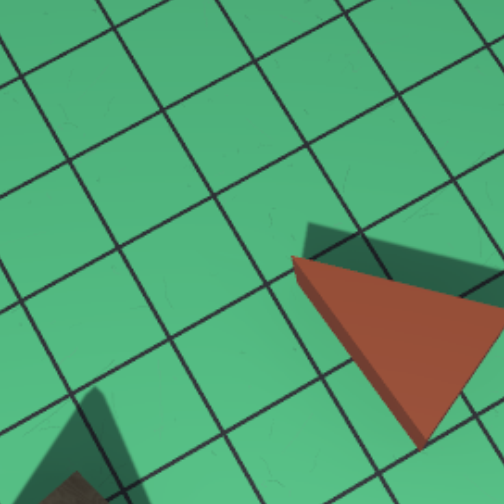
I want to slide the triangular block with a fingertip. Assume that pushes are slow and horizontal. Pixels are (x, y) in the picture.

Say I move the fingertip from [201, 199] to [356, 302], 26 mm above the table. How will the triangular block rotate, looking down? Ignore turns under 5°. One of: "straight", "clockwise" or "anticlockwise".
straight
